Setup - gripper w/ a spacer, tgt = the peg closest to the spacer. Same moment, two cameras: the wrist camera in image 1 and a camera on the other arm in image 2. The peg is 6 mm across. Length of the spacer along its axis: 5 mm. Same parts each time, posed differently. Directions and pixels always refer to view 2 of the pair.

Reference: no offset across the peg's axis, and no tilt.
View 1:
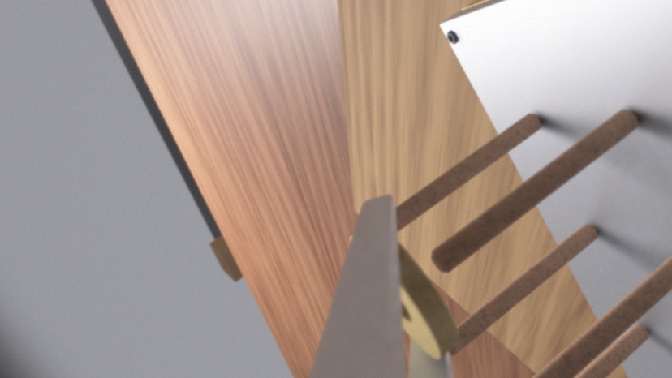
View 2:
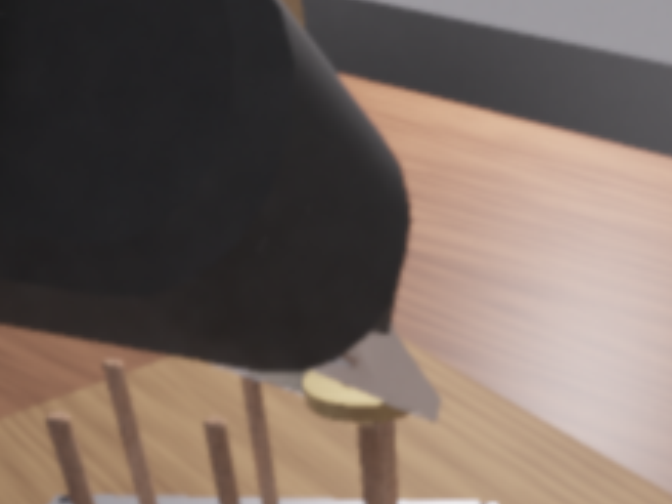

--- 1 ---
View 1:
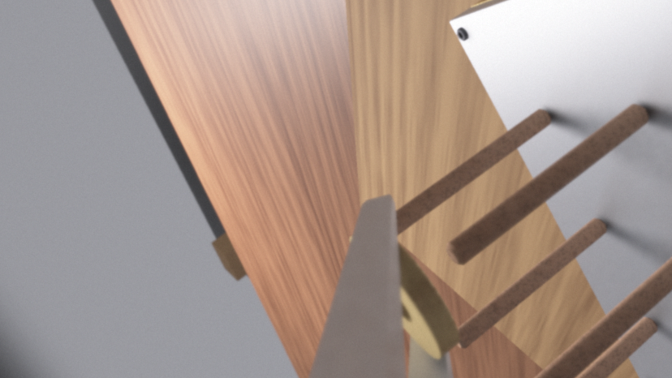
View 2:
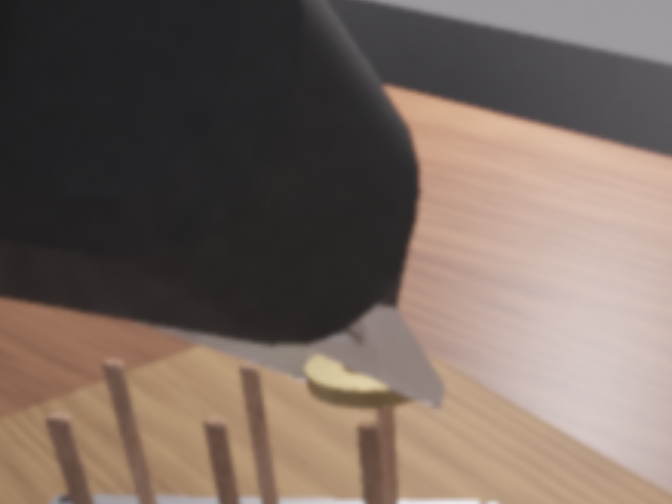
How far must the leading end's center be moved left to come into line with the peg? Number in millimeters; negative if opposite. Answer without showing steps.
1.1
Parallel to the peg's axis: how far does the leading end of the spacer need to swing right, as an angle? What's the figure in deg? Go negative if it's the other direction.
0
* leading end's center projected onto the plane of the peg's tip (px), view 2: (371, 425)
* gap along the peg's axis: 10.9 mm

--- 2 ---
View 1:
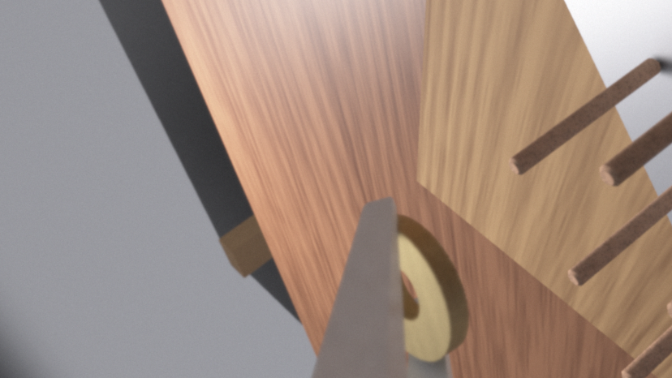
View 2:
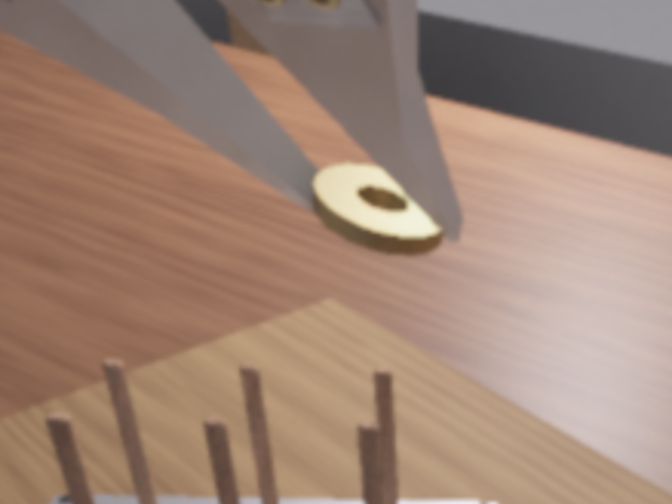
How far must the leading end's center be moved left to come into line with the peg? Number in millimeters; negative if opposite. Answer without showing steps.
6.5
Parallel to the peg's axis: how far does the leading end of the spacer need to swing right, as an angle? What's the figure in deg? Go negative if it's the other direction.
12
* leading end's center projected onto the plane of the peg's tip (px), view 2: (390, 417)
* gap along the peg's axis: 50.3 mm

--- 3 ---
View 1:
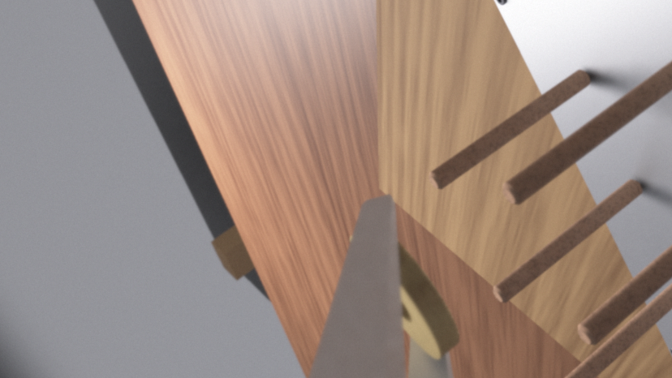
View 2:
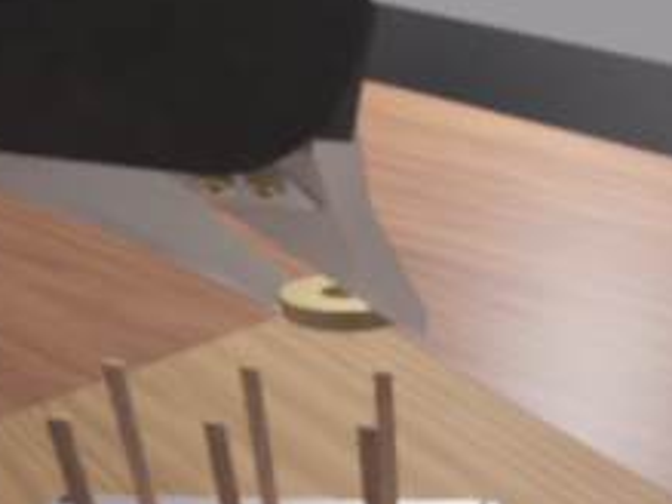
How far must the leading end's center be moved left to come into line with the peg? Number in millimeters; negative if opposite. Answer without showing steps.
-2.8
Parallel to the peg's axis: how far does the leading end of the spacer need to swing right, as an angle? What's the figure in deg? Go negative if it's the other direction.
0
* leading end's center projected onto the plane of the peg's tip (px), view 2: (356, 423)
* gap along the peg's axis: 29.3 mm

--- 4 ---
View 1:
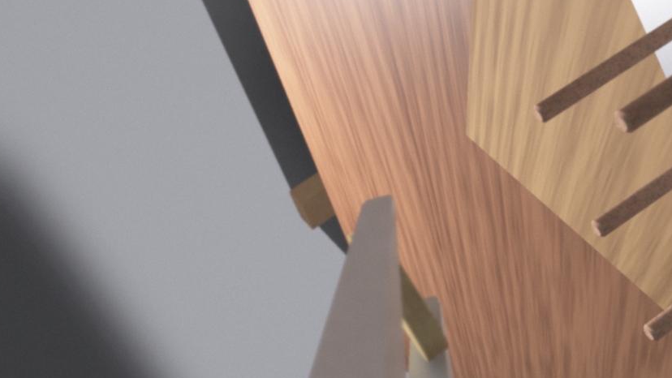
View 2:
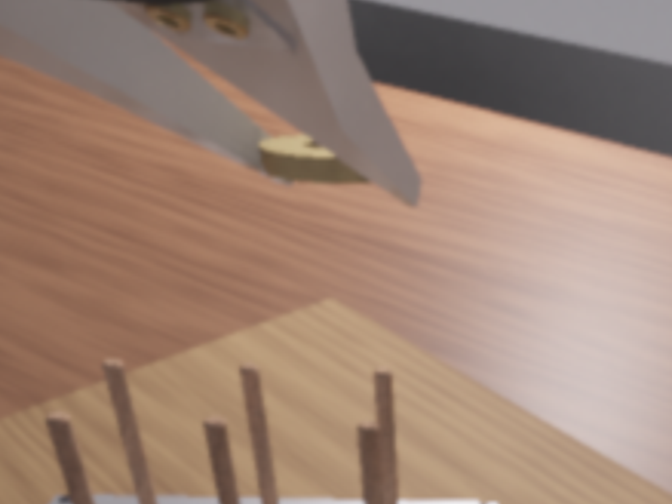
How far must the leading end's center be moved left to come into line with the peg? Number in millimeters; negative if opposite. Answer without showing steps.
-3.2
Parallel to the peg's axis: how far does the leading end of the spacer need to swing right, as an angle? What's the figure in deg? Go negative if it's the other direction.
0
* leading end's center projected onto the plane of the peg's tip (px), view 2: (355, 424)
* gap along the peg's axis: 61.2 mm
